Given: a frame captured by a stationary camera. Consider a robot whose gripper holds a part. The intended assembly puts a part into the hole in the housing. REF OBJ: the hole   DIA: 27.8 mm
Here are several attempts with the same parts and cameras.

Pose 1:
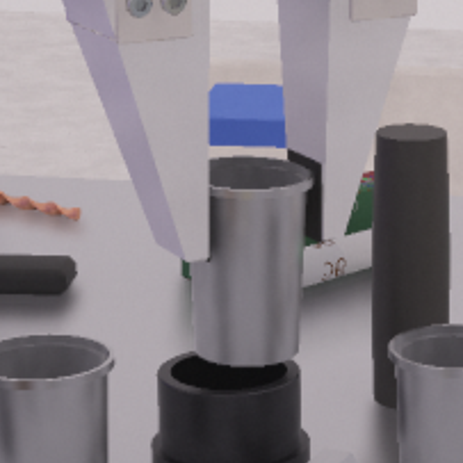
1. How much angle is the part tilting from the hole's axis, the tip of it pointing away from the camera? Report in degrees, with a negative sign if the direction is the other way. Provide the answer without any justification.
1

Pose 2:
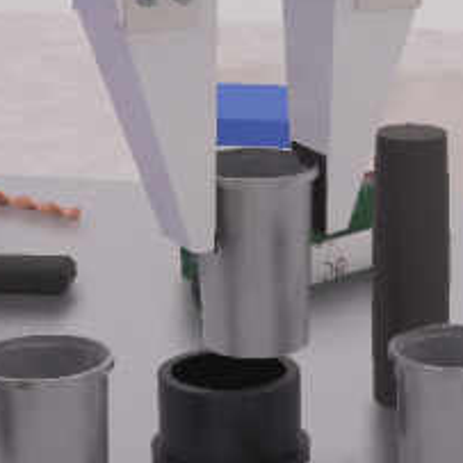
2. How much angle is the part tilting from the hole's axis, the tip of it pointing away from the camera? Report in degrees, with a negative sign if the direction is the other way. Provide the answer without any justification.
0

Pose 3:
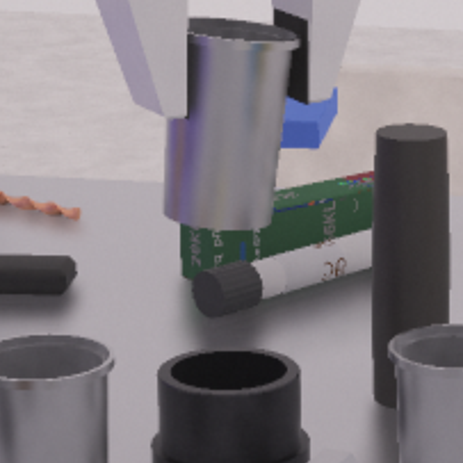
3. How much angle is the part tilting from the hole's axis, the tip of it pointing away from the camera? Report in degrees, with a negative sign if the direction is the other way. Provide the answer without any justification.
-2

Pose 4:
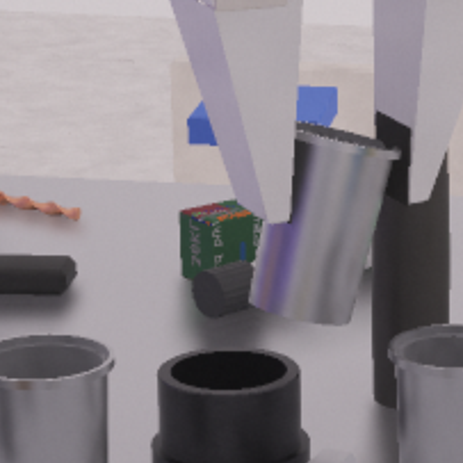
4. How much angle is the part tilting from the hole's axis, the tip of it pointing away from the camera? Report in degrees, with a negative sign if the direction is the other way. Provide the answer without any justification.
-8
